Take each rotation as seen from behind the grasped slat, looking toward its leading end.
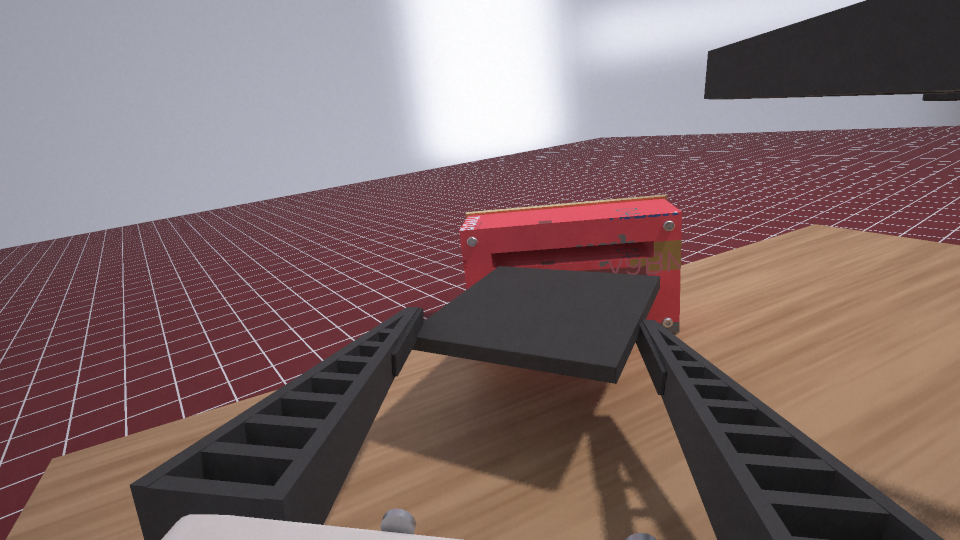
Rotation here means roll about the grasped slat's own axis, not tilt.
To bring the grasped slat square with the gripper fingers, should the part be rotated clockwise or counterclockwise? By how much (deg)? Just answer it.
Clockwise, 7.0°
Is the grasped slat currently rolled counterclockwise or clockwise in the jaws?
Counterclockwise
